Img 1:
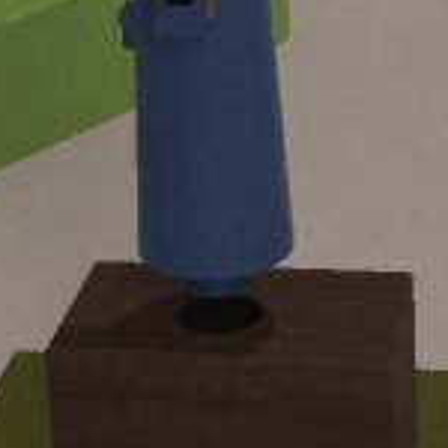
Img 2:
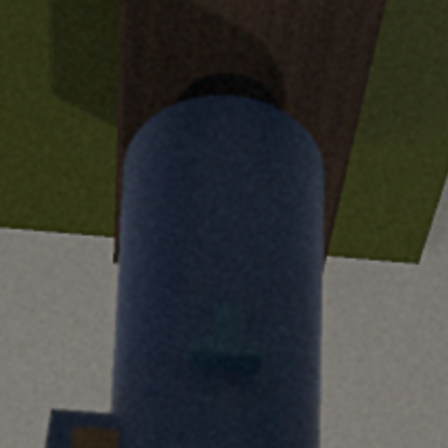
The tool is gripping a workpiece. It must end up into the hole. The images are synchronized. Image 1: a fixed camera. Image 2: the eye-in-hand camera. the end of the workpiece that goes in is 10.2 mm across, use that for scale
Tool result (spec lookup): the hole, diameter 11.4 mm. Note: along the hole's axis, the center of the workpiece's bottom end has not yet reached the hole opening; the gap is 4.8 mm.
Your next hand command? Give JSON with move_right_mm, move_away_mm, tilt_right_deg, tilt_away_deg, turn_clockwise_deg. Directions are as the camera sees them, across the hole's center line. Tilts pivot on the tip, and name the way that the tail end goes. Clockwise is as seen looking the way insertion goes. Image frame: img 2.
{"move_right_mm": 0.1, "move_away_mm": -0.1, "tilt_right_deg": 0, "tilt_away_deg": 0, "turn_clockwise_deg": 0}
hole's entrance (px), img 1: (219, 312)
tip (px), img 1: (218, 281)
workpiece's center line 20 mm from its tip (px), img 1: (210, 147)
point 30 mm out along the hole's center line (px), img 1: (207, 111)
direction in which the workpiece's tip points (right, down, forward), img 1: [0.04, 0.94, 0.35]
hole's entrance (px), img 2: (226, 119)
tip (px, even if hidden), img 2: (225, 145)
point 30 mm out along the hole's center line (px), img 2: (220, 310)
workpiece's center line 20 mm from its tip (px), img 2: (220, 272)
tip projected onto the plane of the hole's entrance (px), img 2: (226, 119)
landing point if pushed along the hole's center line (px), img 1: (220, 312)
